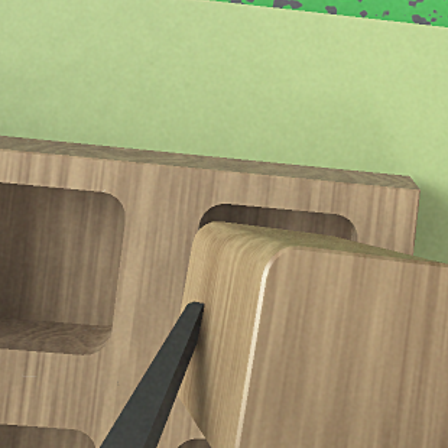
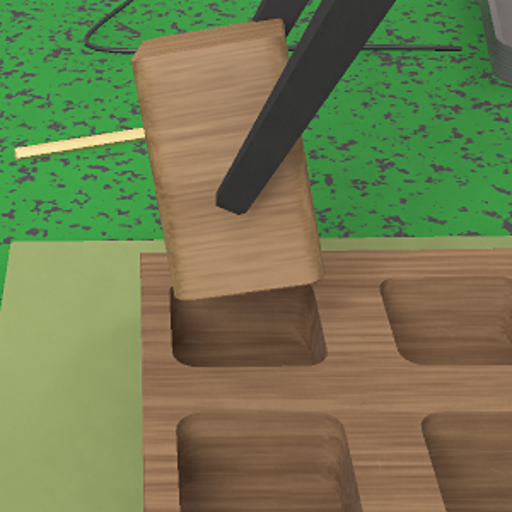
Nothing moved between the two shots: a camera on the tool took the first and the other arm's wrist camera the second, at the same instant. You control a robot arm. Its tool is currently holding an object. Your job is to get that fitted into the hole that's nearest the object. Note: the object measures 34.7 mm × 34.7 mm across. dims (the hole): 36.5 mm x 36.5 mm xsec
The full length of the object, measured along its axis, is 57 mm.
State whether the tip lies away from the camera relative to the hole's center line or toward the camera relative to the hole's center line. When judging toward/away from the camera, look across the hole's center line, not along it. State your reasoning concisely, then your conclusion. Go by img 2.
Img 2: tip at x=249, y=270, hole at x=245, y=320
Img 1: tip at x=263, y=312, hole at x=272, y=288
Let g be the gap along the axis, d the offset away from img 2's camera, and s the offset to the right in img 2
s ≈ 0.8 mm
In img 2 it looks 11.8 mm out along the axis: 0.81 g + 0.58 d = 11.8
In img 1 it looks -1.3 mm across the axis (right is positive): 1.0 d - 0.08 s = -1.3
Solving: g = 15.5 mm, d = -1.2 mm
Answer: toward
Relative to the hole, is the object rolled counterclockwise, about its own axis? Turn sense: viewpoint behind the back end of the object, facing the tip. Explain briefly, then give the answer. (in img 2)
Across its tip, its midline runs from x=180, y=280 to x=320, y=260
Matched to the hole, that would run from x=180, y=282 to x=320, y=259
So it's rolled about 4° clockwise
Answer: no
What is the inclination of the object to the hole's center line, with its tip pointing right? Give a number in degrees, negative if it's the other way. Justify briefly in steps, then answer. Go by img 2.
Tip at x=249, y=270
50 mm back along its center line: x=214, y=66
If it were straight, that would be at x=254, y=81
The difference has a component of 41.8 px left
At about 4.43 px/mm, that's 41.8 / 4.43 = 9.4 mm
Its back end leans asin(9.4 / 50) = 11° that way, so its tip points right
Answer: 11
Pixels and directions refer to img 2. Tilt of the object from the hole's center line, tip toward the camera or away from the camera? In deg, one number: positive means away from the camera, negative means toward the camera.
-16
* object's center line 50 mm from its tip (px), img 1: x=344, y=365
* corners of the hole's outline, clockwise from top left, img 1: x=201, y=201, x=360, y=216, x=342, y=375, x=182, y=363
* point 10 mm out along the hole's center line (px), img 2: x=246, y=286
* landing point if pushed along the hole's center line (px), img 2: x=248, y=323
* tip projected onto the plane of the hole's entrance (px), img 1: x=266, y=291
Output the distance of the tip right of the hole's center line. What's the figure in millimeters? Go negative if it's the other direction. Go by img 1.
-1.3
